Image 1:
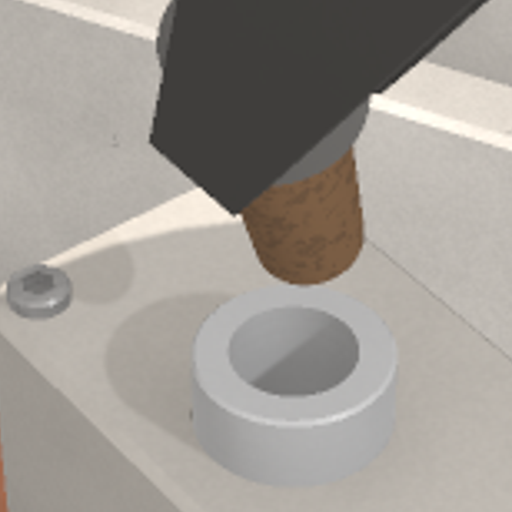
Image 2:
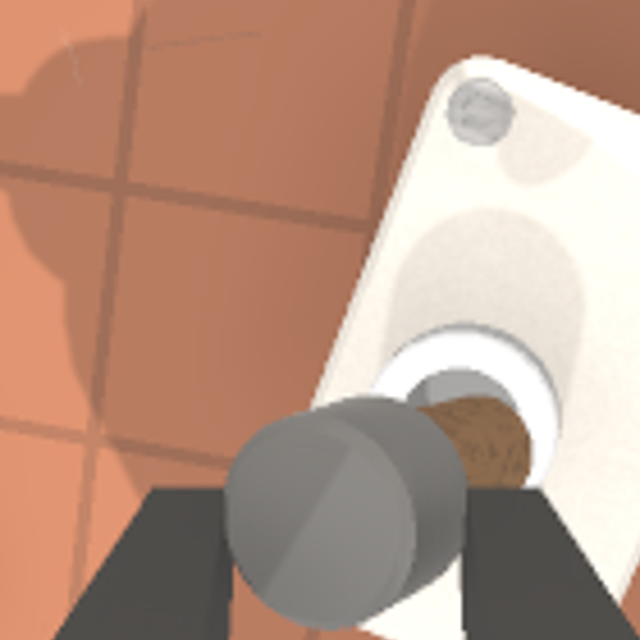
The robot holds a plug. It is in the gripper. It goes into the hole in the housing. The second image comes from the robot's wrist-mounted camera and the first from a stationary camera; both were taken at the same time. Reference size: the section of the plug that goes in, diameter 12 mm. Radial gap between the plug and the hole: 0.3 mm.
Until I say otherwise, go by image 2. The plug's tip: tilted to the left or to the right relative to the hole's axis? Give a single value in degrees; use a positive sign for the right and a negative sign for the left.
19
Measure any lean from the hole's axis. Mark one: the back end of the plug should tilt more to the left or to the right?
right
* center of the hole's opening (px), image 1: [293, 350]
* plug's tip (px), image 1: [309, 237]
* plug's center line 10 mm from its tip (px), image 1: [294, 178]
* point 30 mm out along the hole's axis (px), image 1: [295, 100]
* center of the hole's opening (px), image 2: [459, 430]
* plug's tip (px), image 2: [480, 450]
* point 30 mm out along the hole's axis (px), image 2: [430, 487]
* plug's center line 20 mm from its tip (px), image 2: [385, 492]
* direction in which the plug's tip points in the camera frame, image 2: [0.46, -0.24, 0.85]
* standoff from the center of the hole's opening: 12.0 mm
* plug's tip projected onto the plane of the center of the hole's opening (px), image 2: [488, 430]
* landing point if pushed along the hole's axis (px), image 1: [308, 332]
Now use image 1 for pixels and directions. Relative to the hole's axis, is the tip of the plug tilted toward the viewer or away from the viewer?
away
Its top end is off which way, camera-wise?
Toward the camera.
